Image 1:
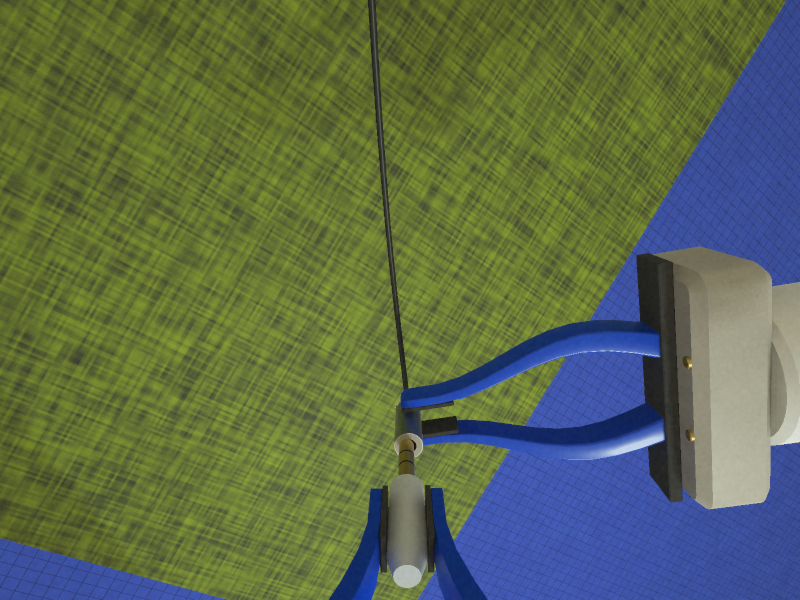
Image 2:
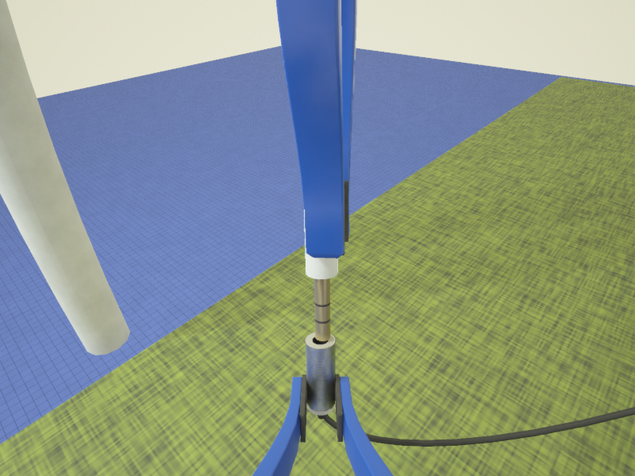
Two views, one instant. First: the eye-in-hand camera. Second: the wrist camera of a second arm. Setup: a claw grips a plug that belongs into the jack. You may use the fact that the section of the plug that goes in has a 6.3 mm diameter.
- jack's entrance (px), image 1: [408, 446]
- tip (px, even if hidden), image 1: [406, 444]
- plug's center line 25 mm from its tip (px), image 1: [406, 480]
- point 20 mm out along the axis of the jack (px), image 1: [409, 474]
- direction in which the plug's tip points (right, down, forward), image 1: [0.01, -0.26, 0.97]
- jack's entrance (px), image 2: [320, 340]
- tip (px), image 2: [322, 338]
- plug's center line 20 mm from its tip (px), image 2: [322, 295]
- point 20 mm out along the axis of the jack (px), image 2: [319, 296]
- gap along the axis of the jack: 0 mm
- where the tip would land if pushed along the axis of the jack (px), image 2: [322, 339]
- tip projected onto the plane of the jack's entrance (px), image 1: [406, 444]
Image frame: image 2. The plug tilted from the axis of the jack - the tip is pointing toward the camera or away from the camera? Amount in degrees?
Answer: 0°
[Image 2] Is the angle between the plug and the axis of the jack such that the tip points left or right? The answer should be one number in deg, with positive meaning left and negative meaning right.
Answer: 0
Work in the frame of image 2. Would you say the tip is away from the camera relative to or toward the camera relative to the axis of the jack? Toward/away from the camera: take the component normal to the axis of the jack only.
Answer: away
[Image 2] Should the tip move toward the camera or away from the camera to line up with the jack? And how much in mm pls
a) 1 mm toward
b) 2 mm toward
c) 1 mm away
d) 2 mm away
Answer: a
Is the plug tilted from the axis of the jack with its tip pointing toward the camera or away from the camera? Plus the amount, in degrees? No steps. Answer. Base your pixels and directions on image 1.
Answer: 0°
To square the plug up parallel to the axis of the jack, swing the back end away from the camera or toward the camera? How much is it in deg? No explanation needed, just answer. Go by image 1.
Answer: 0°
